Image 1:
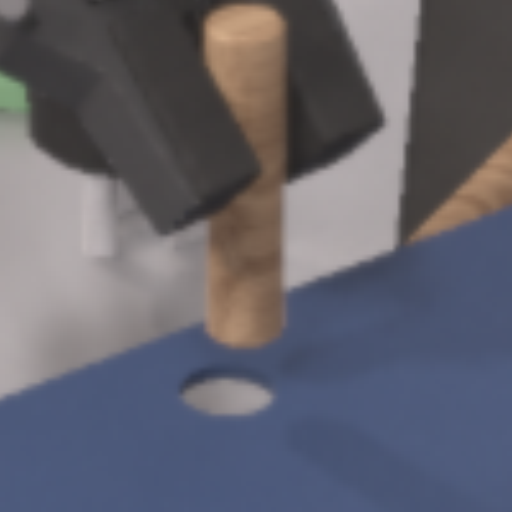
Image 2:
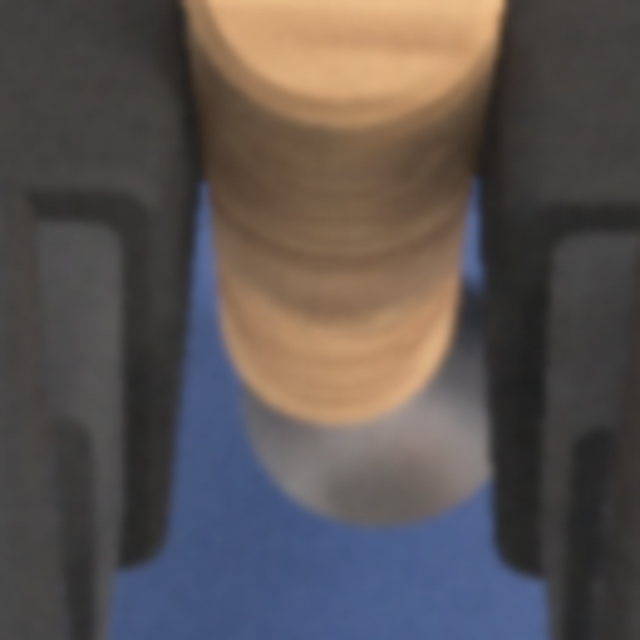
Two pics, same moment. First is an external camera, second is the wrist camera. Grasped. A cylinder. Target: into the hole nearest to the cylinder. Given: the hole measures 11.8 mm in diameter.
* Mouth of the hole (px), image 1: (227, 390)
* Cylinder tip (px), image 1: (245, 330)
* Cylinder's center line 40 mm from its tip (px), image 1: (244, 30)
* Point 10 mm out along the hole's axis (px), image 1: (229, 319)
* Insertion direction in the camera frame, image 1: [0.00, 0.82, 0.57]
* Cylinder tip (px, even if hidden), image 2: (336, 309)
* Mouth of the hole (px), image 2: (380, 382)
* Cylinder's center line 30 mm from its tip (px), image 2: (341, 81)
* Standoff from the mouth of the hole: 0.83 cm
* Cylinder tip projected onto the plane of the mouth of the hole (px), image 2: (341, 356)
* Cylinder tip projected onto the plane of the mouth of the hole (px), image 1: (243, 389)
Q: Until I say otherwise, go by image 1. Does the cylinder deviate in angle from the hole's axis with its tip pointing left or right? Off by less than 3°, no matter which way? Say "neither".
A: neither
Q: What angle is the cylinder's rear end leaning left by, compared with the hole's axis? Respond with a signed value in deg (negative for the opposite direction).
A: 1
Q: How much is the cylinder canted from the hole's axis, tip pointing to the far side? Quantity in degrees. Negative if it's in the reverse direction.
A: 1
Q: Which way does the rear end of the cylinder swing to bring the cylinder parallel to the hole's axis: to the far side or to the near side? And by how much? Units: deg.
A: Far side, 1°
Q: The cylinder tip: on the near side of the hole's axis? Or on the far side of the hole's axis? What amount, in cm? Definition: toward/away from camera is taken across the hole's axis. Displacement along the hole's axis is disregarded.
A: Far side, 0.03 cm
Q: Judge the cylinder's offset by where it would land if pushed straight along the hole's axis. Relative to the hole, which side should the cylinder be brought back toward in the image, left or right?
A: Left
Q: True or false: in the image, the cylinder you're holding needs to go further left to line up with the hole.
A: True
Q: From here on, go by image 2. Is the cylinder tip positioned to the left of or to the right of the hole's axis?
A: Left
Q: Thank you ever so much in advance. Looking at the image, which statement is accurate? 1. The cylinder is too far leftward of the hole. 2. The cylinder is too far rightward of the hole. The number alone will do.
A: 1
